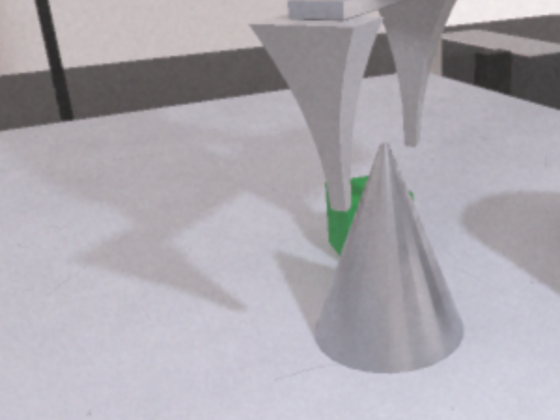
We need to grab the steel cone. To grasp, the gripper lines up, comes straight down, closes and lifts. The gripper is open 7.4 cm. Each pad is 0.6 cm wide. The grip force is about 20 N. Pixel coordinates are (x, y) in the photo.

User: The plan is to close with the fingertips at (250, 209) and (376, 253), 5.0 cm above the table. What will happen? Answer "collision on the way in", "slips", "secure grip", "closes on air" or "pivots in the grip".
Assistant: closes on air
